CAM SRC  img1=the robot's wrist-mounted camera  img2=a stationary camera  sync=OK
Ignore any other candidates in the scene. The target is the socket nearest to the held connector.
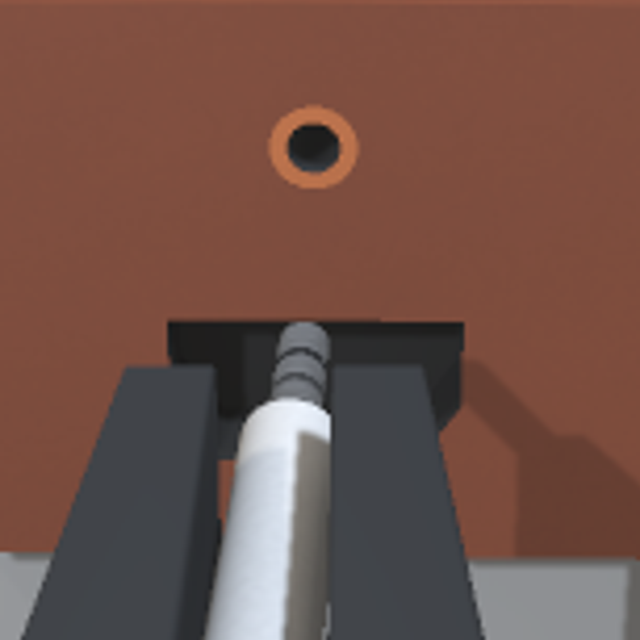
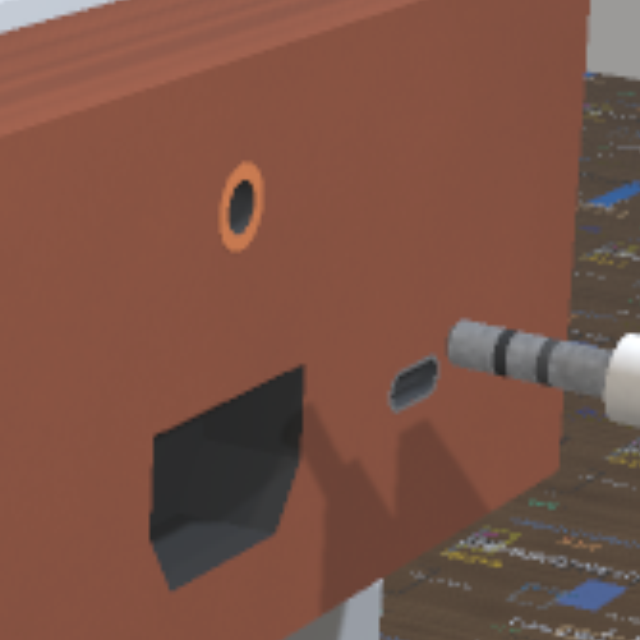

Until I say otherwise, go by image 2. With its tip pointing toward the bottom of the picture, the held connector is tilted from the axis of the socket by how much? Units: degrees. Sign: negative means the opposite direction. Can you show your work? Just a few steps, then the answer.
Tip at (453, 341)
10 mm back along its center line: (574, 367)
If it were straight, that would be at (575, 364)
The difference has a component of 3.3 px toward the bottom of the picture
At about 13.6 px/mm, that's 3.3 / 13.6 = 0.2 mm
Its rear end leans asin(0.2 / 10) = 1° that way, so its tip points toward the top of the picture
=> -1

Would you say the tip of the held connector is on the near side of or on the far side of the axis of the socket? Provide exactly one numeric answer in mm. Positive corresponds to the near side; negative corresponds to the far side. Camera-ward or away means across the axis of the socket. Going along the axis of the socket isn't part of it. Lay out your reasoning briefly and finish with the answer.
Image 2: tip at (453, 341), socket at (241, 207)
Image 1: tip at (304, 340), socket at (313, 148)
Let g be the gap along the axis, d the offset away from image 2's camera, and s the offset downward in image 2
s ≈ 7.1 mm
In image 2 it looks 17.3 mm out along the axis: 0.89 g + 0.45 d - 0.01 s = 17.3
In image 1 it looks 0.7 mm across the axis (right is positive): 0.98 d - 0.18 s = 0.7
Solving: g = 18.5 mm, d = 2.0 mm
=> -2.0

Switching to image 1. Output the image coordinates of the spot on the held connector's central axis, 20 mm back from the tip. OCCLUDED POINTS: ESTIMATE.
(283, 494)

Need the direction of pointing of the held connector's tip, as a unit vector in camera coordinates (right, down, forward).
[0.04, -0.44, 0.90]

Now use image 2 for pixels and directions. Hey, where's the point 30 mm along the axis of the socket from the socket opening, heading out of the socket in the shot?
(602, 270)

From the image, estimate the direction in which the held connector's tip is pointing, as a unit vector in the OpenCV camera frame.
[-0.89, -0.18, 0.42]

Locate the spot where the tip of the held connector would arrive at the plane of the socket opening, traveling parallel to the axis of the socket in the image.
(236, 301)

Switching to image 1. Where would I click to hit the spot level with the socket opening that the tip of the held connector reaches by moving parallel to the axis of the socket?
(314, 234)
